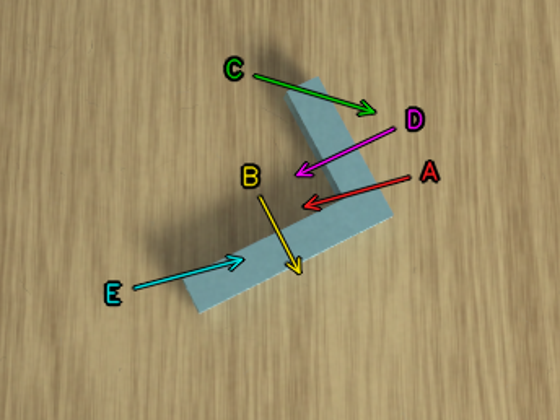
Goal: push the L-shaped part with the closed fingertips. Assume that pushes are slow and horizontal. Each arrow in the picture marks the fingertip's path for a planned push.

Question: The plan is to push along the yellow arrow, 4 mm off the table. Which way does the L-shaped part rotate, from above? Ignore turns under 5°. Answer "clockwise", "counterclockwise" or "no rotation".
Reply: counterclockwise
